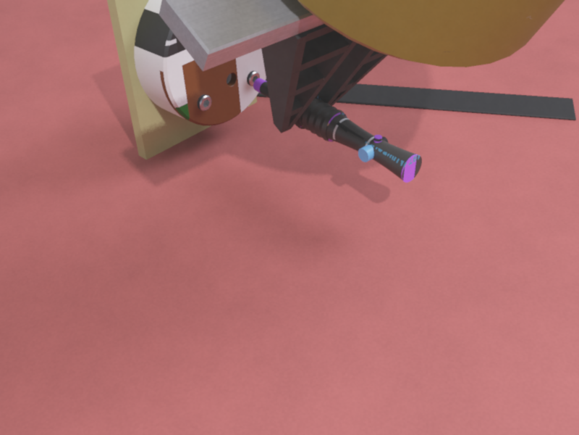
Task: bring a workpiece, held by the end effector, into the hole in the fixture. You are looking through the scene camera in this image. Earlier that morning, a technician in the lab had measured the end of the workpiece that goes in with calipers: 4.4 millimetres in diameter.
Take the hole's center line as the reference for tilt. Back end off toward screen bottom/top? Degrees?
Toward screen bottom, 5°

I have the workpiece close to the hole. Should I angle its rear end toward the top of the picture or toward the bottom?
Top

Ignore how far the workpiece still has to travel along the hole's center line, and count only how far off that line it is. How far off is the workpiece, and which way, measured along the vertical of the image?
1.8 mm toward the top

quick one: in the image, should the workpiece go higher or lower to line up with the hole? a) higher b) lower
b

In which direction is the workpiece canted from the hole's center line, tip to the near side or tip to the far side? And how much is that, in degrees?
far side, 2°

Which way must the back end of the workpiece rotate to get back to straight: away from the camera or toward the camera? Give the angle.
Away from the camera, 2°

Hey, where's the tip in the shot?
[258, 84]

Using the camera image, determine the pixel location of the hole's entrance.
[231, 79]

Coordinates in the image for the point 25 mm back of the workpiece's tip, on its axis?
[309, 112]

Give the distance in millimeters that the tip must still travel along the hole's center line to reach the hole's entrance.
12.0 mm

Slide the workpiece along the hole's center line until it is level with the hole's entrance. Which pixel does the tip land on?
[233, 74]
